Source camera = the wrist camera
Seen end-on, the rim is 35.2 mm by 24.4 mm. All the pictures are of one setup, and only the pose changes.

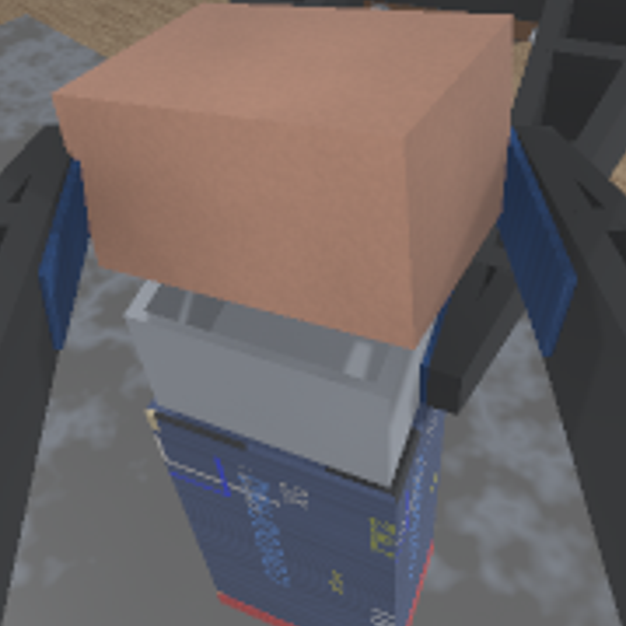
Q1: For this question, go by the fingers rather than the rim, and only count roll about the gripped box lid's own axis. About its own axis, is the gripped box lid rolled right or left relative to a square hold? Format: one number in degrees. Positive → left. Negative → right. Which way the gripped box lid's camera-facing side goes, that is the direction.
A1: 30.8

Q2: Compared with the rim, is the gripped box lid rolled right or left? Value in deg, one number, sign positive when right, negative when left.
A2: -5.4

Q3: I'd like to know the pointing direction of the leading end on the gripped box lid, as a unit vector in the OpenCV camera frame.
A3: [0.16, 0.85, 0.51]

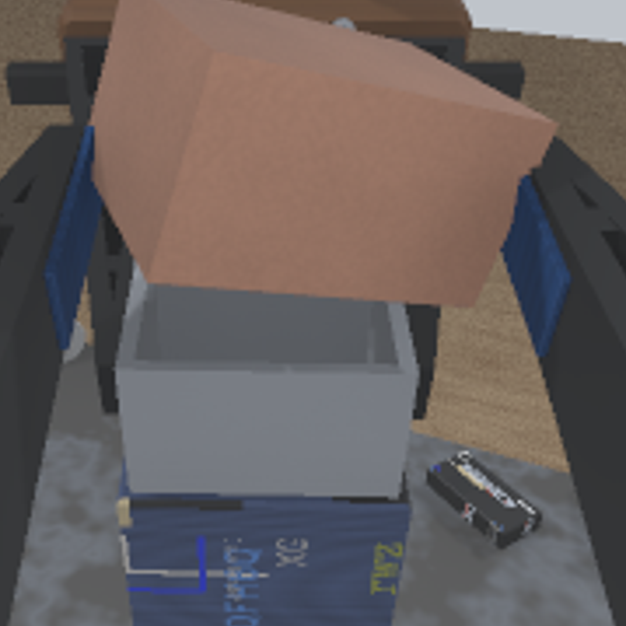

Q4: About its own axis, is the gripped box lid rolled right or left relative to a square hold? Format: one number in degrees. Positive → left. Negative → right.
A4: -23.5

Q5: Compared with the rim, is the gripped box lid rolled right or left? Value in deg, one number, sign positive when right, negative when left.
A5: 21.6

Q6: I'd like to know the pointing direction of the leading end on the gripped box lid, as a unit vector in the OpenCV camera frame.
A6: [-0.28, 0.89, 0.37]

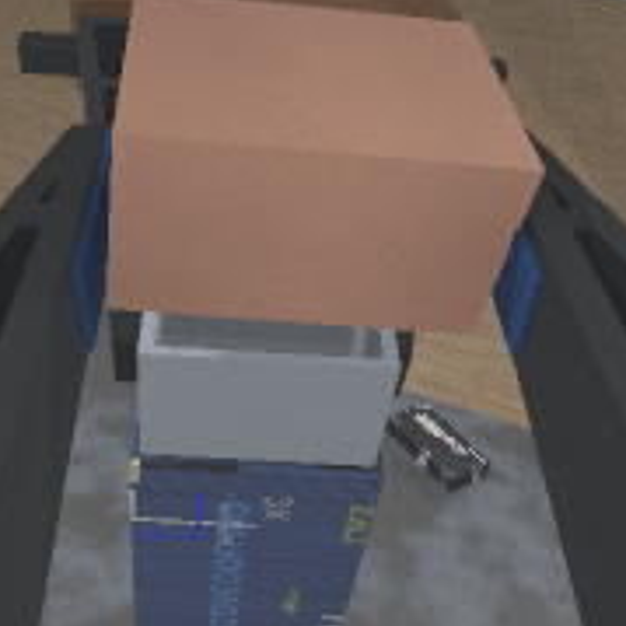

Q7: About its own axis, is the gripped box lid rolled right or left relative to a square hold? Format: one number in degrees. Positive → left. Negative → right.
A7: -2.5

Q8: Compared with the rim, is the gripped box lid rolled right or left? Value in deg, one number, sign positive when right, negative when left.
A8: 2.5

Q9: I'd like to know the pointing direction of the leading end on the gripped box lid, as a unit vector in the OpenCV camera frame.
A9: [-0.11, 0.76, 0.64]
